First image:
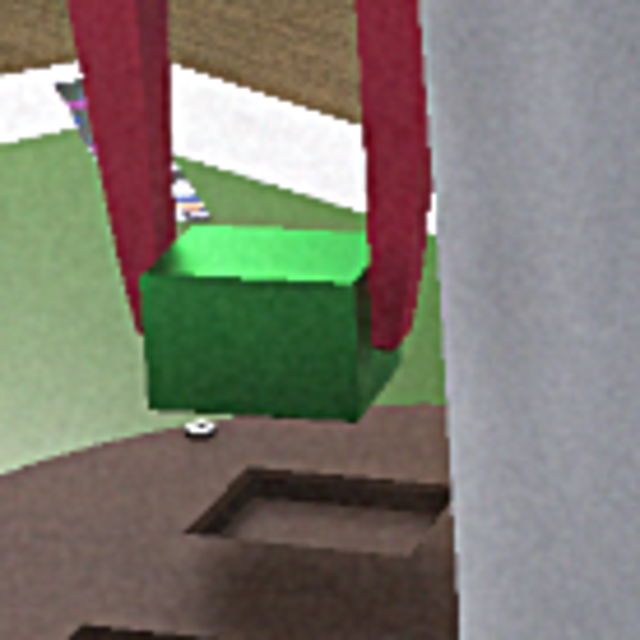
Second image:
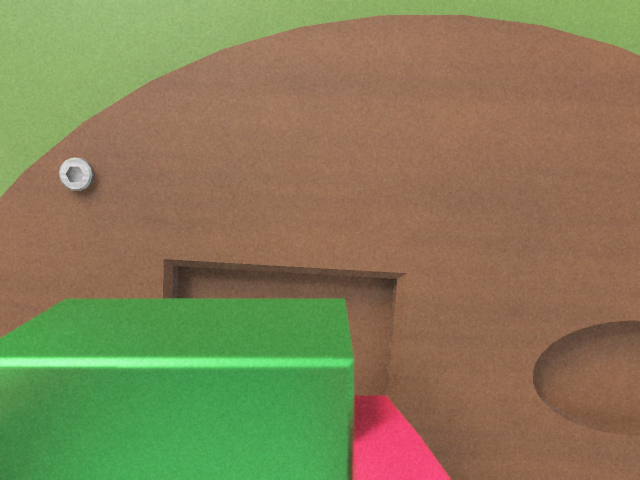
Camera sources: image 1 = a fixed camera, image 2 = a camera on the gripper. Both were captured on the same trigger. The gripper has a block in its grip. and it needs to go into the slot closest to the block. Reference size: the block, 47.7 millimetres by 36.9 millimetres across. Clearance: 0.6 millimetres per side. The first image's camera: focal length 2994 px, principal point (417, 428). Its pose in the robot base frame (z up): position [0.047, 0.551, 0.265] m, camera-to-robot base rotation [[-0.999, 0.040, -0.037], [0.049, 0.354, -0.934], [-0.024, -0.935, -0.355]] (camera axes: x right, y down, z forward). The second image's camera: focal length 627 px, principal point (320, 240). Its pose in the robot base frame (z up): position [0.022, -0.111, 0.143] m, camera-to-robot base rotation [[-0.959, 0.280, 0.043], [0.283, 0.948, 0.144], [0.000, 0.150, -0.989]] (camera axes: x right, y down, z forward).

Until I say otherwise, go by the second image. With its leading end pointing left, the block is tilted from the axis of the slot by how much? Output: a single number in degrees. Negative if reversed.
-0.1
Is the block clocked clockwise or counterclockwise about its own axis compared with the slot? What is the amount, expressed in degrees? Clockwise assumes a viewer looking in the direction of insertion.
3.4° counterclockwise
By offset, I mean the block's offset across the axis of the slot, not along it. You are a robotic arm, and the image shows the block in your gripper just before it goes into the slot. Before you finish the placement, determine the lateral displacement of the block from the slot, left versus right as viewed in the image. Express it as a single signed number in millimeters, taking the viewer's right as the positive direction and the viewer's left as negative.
-11.1 mm
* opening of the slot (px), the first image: (326, 509)
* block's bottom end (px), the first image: (276, 389)
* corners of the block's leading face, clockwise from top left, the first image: (201, 357), (397, 368), (357, 423), (152, 410)
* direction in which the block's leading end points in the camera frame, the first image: [0.03, 0.93, 0.36]
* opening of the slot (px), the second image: (280, 358)
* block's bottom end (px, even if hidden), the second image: (209, 399)
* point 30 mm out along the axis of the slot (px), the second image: (269, 417)
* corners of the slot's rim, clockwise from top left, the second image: (171, 267), (398, 280), (385, 446), (167, 433)
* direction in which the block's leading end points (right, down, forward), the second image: [0.00, -0.15, 0.99]
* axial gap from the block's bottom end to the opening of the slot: 27.4 mm
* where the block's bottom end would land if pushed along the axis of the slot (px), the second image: (230, 349)
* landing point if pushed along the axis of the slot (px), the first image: (281, 502)
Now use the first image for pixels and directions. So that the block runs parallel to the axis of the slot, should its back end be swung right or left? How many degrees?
0.2° right
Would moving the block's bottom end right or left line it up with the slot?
right
